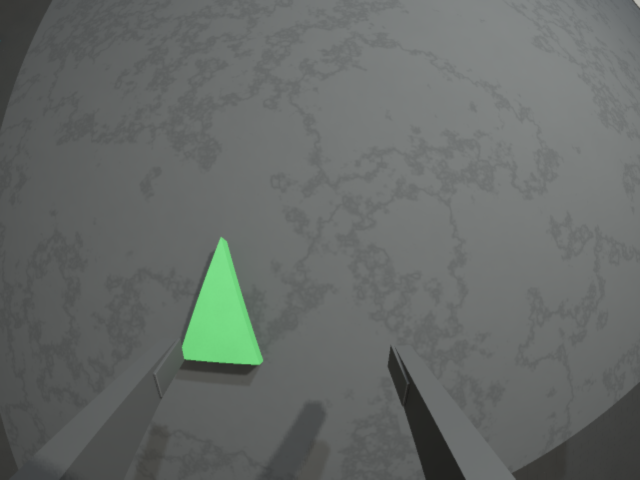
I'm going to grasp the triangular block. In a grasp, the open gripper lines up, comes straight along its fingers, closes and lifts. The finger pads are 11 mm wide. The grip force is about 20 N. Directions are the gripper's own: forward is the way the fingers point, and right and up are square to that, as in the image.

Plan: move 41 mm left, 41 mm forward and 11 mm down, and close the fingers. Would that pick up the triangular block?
Yes
